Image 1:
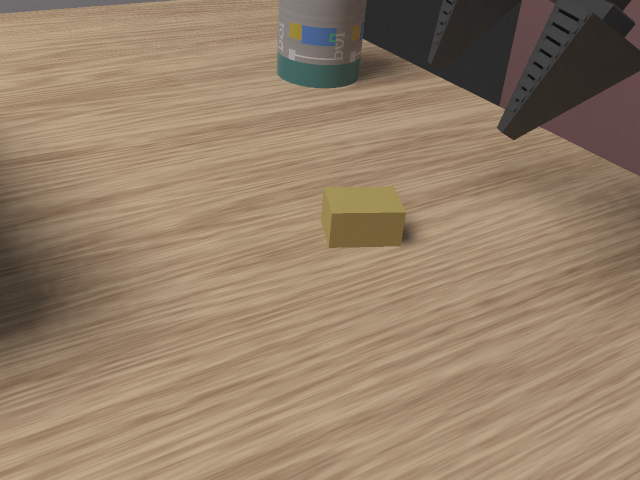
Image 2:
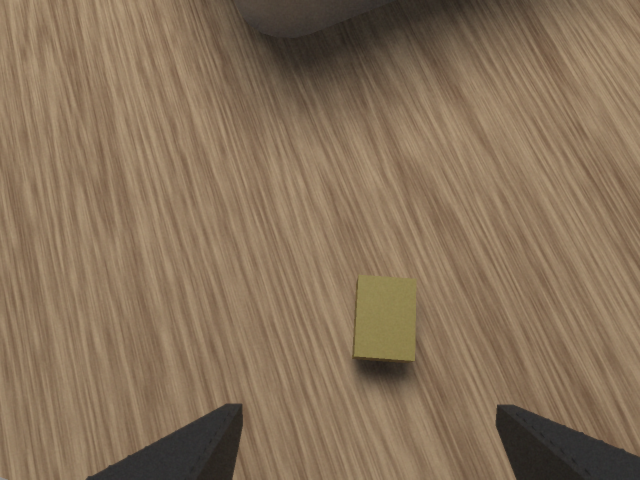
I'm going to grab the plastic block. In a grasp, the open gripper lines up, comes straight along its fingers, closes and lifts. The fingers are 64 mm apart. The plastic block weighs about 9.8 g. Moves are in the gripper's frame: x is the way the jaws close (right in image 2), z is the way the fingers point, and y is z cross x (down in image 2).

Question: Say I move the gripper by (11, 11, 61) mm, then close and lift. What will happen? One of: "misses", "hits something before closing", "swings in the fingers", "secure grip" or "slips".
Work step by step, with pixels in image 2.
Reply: Open fingertips: (299, 348) and (466, 348)
Their height above the table: 6 mm
Way in: clear.
The fingers overlap it by 11 mm from their tips.
Width at the pads: 21 mm
Once gripped, the pads press on it head-on.
Weight: about 9.8 g
Center of mass: (383, 319)
The pads can hold that.
Answer: secure grip
